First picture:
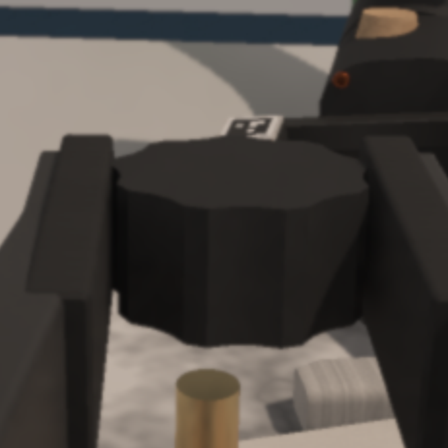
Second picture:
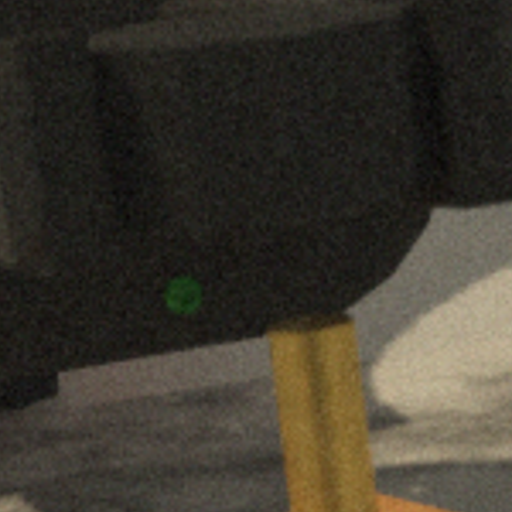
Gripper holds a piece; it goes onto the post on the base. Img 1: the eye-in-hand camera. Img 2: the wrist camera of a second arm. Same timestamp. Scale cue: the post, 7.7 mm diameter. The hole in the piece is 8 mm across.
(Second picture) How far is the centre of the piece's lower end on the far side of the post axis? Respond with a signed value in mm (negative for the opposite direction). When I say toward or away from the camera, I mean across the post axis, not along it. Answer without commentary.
-1.4
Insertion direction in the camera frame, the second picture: [0.13, 0.98, 0.13]
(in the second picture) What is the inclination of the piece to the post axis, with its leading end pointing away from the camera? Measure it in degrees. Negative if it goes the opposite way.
1
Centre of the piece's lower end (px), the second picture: (261, 202)
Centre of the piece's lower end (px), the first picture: (237, 295)
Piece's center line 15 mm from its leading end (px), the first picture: (240, 172)
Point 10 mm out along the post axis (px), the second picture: (296, 210)
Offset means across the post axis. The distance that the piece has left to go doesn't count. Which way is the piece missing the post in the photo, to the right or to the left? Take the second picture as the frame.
It's missing it to the left.
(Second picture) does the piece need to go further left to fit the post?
no
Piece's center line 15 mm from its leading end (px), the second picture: (240, 29)
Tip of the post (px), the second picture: (310, 323)
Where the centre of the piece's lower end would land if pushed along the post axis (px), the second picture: (277, 330)
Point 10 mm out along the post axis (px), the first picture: (209, 306)
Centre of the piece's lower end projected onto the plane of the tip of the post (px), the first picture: (234, 382)
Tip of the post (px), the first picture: (208, 384)
